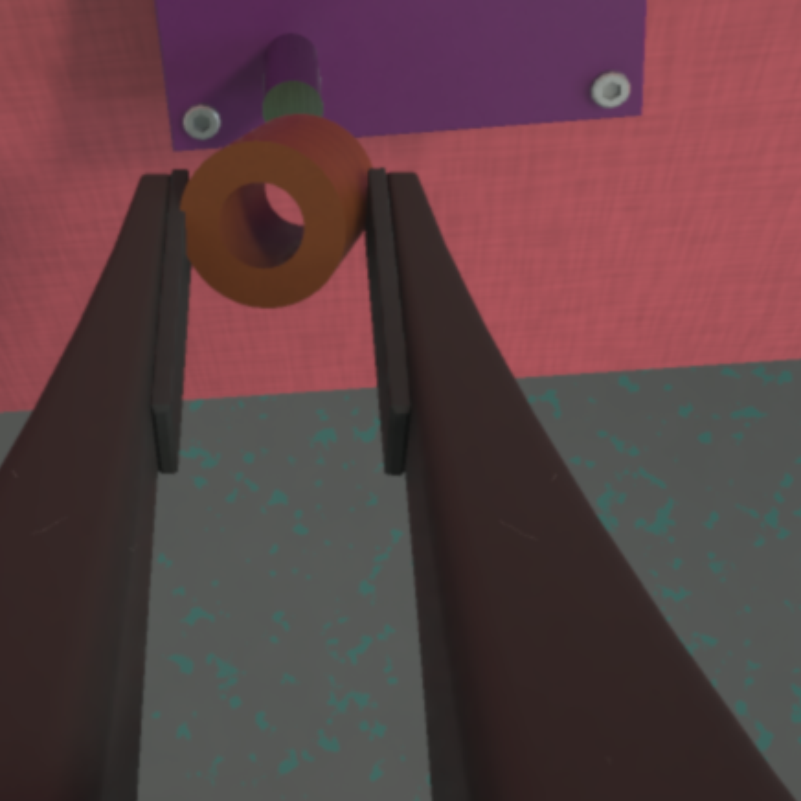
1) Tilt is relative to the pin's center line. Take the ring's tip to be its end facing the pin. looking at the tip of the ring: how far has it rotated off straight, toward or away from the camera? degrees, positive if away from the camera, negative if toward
+13°
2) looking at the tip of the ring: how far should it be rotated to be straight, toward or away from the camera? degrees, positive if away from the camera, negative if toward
-13°
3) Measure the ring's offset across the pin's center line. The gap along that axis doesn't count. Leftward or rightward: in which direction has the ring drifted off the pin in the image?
Rightward
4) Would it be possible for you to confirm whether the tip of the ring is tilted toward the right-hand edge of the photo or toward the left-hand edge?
It is tilted toward the right-hand edge.
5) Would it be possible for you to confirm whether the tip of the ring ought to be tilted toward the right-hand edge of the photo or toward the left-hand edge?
It ought to be tilted toward the left-hand edge.
